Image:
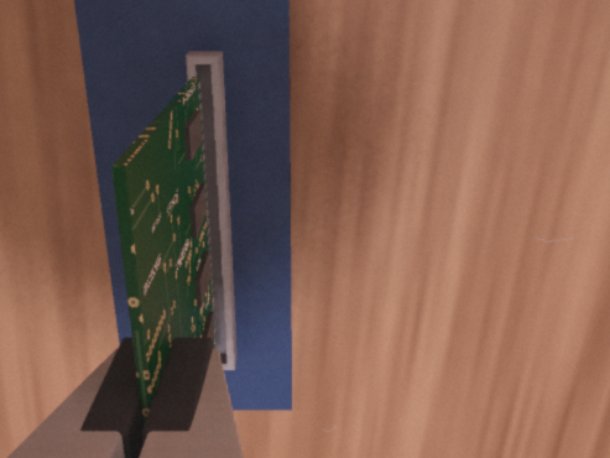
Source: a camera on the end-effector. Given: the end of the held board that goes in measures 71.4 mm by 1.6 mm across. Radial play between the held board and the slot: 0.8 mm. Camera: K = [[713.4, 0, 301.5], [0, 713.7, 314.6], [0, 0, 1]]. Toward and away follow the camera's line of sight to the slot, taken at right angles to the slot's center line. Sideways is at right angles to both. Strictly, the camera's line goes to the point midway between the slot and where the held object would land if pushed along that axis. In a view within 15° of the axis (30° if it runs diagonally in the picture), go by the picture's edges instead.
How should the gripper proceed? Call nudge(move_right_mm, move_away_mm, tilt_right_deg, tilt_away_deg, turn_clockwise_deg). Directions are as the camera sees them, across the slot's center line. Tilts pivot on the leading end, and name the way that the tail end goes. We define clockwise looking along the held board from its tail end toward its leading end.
nudge(0.0, 0.0, 0, 0, 0)
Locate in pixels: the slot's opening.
(212, 229)
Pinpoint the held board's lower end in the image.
(207, 247)
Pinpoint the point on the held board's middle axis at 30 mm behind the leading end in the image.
(187, 307)
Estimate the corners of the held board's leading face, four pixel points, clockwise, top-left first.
(192, 84), (200, 84), (219, 380), (212, 380)
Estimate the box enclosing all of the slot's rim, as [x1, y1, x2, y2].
[195, 64, 227, 364]
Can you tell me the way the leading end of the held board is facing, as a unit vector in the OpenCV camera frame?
[0.00, -0.45, 0.89]
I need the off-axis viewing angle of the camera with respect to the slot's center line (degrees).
21 deg
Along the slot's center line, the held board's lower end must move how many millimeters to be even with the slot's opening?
11.2 mm
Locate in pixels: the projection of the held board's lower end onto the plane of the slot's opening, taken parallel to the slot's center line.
(212, 229)
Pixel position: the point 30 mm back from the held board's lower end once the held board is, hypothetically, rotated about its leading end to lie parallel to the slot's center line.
(187, 307)
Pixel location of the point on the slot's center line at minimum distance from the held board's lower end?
(206, 247)
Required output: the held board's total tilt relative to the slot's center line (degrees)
0 deg
